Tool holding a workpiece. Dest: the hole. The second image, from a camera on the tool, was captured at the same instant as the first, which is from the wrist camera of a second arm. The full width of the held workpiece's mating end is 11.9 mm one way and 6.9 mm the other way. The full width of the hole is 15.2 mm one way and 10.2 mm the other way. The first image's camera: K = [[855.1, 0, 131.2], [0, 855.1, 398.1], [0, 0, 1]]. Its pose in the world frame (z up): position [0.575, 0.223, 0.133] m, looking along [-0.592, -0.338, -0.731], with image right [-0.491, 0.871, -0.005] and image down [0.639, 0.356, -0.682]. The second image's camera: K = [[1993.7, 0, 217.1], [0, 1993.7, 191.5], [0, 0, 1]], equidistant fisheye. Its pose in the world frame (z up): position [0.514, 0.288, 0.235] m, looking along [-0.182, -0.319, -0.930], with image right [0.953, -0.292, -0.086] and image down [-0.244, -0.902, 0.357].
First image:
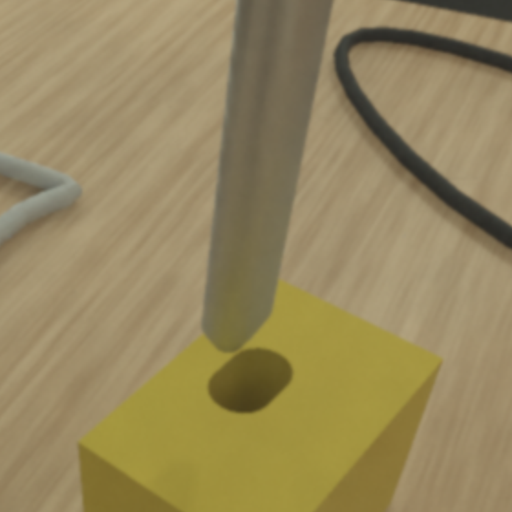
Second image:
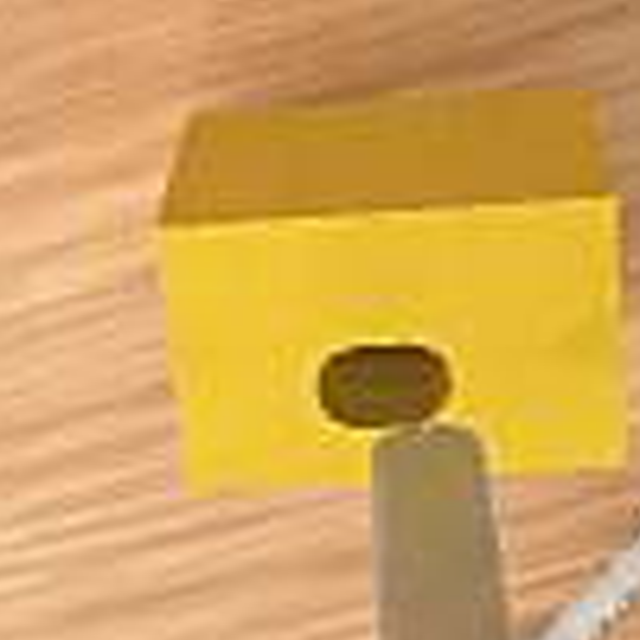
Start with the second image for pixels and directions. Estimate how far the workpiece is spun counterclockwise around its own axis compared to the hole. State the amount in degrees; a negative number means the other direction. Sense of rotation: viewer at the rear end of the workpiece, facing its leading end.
-0.6
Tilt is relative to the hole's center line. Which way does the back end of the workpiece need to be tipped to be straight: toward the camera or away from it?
The back end needs to be tipped away from the camera.
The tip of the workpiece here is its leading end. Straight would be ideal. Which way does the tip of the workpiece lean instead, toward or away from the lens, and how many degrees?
Away from the lens, 3.4°
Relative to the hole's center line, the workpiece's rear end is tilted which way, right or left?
right
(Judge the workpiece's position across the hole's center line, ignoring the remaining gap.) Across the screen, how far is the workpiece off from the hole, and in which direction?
4.4 mm to the right
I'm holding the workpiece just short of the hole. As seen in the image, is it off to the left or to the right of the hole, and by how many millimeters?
To the right, 4.4 mm
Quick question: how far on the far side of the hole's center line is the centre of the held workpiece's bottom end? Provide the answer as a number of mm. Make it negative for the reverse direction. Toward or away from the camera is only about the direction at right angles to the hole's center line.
0.8
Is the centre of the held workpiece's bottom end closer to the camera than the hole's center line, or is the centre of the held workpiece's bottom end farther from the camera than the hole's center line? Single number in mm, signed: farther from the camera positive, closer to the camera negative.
0.8
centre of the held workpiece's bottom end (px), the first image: (234, 336)
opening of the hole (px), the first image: (250, 379)
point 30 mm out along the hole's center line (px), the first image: (273, 215)
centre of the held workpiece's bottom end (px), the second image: (425, 442)
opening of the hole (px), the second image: (384, 386)
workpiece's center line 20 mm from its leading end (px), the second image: (434, 529)
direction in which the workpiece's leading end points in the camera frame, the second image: [0.05, -0.30, 0.95]
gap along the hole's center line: 11.4 mm
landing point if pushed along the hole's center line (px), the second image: (424, 393)
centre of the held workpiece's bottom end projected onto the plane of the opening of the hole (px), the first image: (227, 391)
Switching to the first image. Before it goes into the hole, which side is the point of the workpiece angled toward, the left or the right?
It's angled toward the left.
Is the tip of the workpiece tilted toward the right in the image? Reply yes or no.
no
